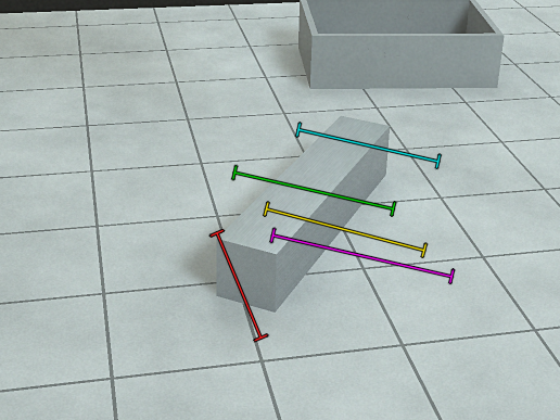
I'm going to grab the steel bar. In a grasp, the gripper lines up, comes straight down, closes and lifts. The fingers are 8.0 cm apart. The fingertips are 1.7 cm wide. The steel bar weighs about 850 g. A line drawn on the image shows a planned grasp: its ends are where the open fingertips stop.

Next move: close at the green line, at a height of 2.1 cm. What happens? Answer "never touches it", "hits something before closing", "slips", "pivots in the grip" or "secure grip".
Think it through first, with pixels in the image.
Open fingertips: (234, 172) and (393, 208)
Way in: clear.
The fingers overlap it by 0.7 cm from their tips.
Width at the pads: 2.7 cm
Once gripped, the pads press on it head-on.
Weight: about 850 g
Center of mass: (311, 202), 0.1 cm horizontally from the middle of where it's gripped
The pads can hold that.
Answer: secure grip
